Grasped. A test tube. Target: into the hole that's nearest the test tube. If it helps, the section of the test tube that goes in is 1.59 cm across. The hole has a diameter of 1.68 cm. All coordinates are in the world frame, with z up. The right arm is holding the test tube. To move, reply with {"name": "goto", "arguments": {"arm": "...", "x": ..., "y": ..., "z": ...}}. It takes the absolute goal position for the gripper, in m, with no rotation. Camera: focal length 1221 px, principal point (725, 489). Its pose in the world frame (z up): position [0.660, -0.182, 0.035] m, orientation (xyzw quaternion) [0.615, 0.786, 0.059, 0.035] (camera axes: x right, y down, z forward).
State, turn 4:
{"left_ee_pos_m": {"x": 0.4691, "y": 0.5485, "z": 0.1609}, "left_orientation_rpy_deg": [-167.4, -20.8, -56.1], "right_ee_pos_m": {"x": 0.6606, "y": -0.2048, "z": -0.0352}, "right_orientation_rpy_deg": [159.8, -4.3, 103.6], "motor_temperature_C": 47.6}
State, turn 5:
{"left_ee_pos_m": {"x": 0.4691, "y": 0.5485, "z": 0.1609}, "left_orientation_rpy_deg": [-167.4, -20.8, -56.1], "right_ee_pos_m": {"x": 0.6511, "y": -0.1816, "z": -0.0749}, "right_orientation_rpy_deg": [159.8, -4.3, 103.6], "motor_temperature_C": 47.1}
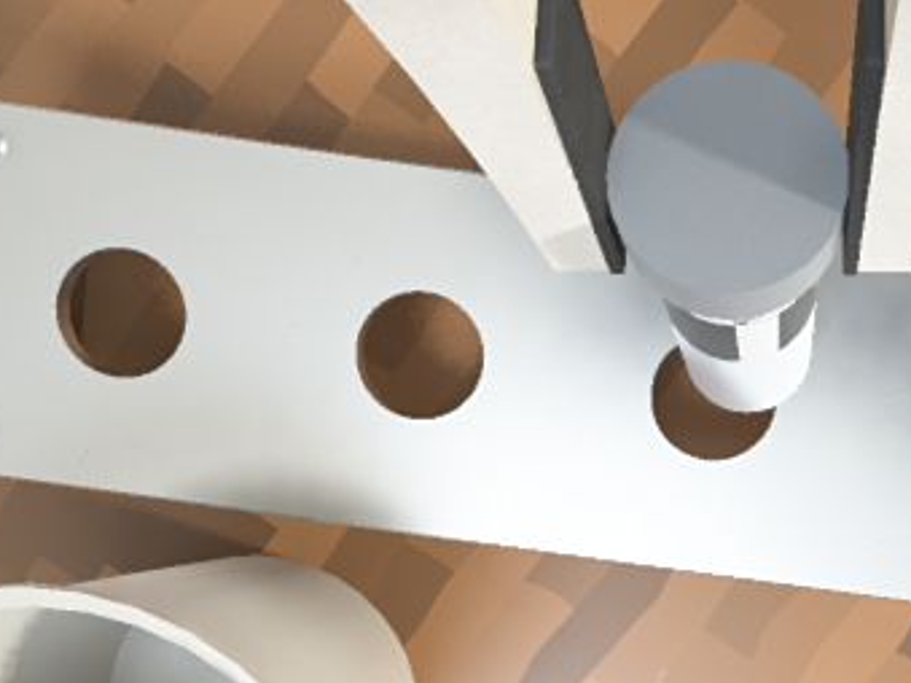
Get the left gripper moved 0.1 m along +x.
{"name": "goto", "arguments": {"arm": "left", "x": 0.5691, "y": 0.5485, "z": 0.1609}}

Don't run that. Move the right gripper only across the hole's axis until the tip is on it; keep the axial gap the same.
{"name": "goto", "arguments": {"arm": "right", "x": 0.6580, "y": -0.1843, "z": -0.0749}}
